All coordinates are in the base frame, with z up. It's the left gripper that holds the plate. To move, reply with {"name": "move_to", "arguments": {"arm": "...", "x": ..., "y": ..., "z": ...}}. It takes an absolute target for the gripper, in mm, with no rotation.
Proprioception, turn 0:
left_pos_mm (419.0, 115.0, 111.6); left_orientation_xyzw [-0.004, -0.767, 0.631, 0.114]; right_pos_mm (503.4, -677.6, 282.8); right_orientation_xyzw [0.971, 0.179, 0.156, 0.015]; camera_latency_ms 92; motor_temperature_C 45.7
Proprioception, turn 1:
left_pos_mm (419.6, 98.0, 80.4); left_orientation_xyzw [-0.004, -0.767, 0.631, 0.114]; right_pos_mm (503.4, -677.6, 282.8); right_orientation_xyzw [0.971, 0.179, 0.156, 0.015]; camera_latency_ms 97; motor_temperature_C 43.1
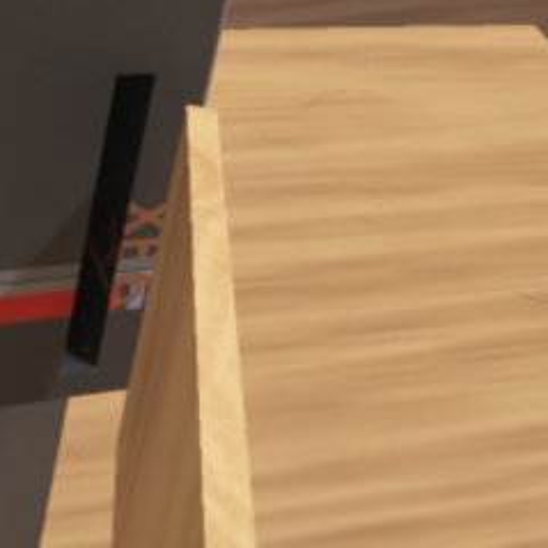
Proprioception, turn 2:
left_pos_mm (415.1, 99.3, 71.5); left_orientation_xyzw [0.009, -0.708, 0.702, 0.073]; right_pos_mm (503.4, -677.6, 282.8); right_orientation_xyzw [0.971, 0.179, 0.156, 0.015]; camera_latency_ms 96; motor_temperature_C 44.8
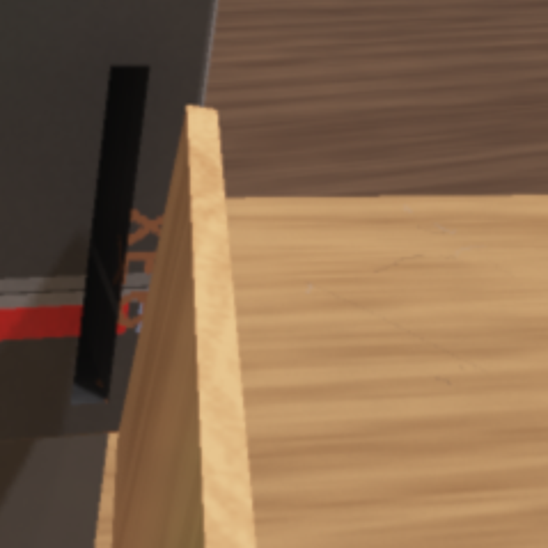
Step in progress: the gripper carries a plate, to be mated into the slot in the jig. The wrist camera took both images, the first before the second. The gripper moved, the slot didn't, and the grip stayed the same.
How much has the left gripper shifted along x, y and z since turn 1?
(-4.5, 1.3, -8.9)

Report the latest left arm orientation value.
[0.009, -0.708, 0.702, 0.073]

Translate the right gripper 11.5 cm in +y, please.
{"name": "move_to", "arguments": {"arm": "right", "x": 503.4, "y": -562.6, "z": 282.8}}
